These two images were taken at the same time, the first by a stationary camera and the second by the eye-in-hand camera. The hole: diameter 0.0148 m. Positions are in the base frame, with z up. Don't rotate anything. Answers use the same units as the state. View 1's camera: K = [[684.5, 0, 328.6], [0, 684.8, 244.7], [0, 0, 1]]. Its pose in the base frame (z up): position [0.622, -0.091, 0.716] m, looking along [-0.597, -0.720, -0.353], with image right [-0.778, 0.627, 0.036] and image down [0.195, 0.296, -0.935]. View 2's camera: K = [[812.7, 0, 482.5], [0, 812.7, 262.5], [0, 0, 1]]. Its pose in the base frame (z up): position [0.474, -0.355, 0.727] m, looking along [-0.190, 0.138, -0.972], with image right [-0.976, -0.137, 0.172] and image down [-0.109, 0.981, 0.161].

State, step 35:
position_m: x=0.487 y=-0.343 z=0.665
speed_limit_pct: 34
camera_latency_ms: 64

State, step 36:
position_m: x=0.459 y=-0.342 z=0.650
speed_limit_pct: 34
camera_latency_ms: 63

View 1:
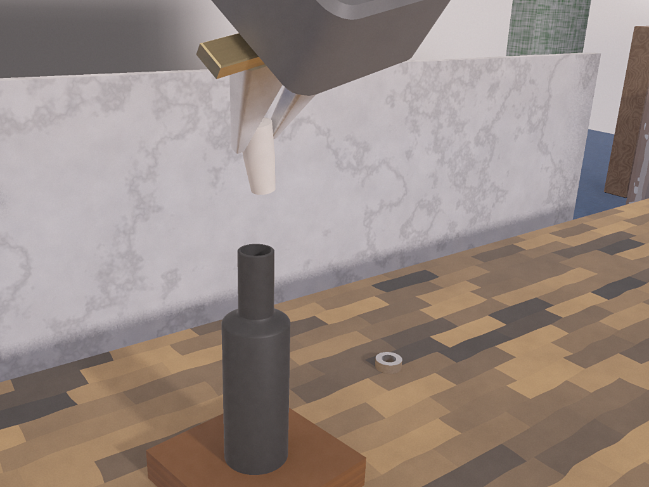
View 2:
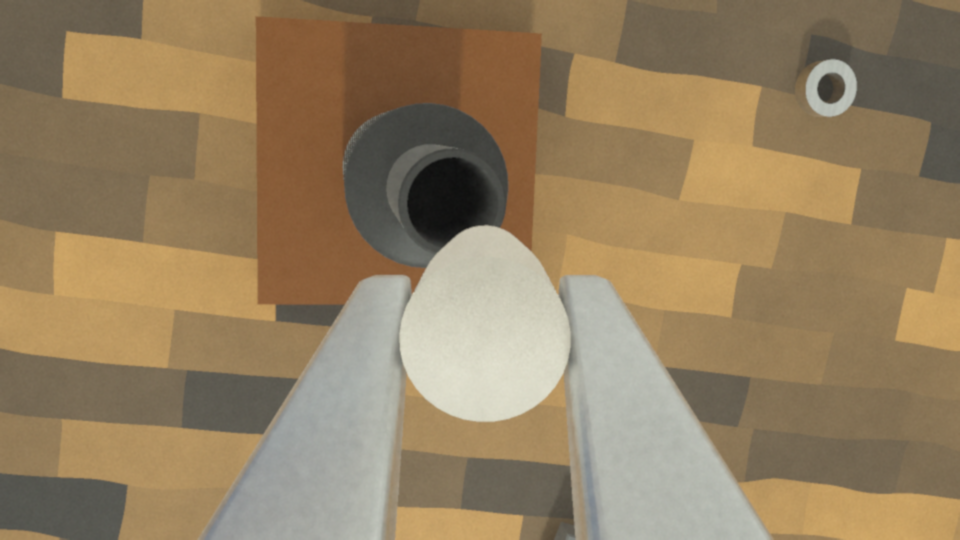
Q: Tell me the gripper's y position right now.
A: -0.342

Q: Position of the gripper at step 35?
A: x=0.487 y=-0.343 z=0.665

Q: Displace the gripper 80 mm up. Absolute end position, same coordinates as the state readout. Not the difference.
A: x=0.459 y=-0.342 z=0.730
